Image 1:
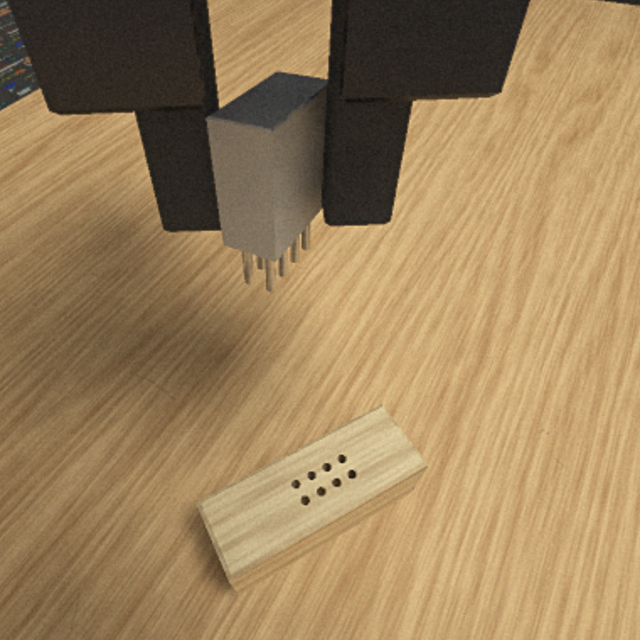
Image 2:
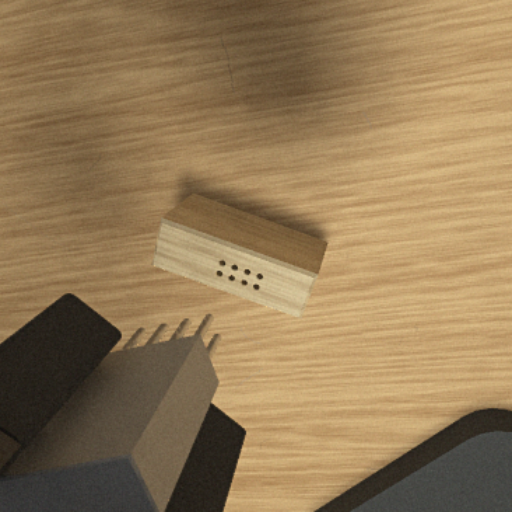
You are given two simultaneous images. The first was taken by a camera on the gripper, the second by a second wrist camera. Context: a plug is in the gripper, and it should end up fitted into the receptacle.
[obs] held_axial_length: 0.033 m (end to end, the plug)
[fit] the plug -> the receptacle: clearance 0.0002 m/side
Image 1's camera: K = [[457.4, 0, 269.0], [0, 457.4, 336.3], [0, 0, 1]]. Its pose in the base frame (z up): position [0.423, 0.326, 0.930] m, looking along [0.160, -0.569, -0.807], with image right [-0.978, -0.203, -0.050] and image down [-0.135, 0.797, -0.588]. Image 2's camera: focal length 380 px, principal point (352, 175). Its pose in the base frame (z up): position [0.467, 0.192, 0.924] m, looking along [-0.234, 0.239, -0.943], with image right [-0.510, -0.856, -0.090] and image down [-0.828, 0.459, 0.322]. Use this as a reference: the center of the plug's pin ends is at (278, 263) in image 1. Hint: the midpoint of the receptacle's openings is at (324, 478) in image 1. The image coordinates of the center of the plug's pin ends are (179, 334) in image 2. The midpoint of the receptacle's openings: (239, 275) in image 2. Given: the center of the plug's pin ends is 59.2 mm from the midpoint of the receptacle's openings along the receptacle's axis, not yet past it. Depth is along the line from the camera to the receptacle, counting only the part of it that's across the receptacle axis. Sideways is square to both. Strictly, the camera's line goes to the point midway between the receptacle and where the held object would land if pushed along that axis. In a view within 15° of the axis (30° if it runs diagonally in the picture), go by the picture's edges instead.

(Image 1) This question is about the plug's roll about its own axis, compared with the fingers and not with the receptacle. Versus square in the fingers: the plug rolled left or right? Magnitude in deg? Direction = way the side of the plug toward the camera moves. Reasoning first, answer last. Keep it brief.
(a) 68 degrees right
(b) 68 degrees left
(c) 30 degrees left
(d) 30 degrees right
Across its leading end, its midline runs from (264, 258) to (293, 268)
Square in the fingers, that would run from (262, 264) to (294, 262)
So it's rolled about 30° left
=> c
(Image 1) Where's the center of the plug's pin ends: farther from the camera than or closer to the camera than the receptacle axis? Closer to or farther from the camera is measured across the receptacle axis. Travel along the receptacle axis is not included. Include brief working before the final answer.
Image 1: leading end at (278, 263), receptacle at (324, 478)
Image 2: leading end at (179, 334), receptacle at (239, 275)
Let g be the gap along the axis, d the offset away from image 1's camera, and s the offset to the right in image 1
s ≈ -12.1 mm
In image 1 it looks 41.2 mm out along the axis: 0.33 g + 0.94 d + 0.13 s = 41.2
In image 2 it looks 16.4 mm out along the axis: 0.64 g - 0.73 d + 0.24 s = 16.4
Solving: g = 58.6 mm, d = 24.9 mm
=> Farther
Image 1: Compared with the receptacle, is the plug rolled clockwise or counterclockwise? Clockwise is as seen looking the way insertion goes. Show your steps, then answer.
Across its leading end, its midline runs from (264, 258) to (293, 268)
Matched to the receptacle, that would run from (271, 254) to (286, 272)
So it's rolled about 33° counterclockwise
=> Counterclockwise
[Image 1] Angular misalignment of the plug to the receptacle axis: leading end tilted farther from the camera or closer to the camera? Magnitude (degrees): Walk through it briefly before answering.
If it were straight, the plug would be seen about 45° from end-on
It's seen about 52° from end-on
Its rear end leans 52 - 45 = 7° farther from the camera, so its leading end points closer to the camera
=> 7 degrees closer
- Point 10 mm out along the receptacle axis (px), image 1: (325, 465)
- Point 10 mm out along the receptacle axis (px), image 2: (228, 291)
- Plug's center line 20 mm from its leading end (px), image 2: (126, 415)
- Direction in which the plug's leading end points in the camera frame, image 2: [0.00, -0.26, 0.97]
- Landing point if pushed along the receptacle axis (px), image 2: (264, 217)
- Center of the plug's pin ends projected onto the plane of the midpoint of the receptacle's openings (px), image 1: (285, 398)
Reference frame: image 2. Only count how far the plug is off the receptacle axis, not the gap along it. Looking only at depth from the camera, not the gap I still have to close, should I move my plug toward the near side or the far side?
Toward the far side.
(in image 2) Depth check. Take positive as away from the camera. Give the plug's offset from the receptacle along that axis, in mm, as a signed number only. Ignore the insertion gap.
-27.4
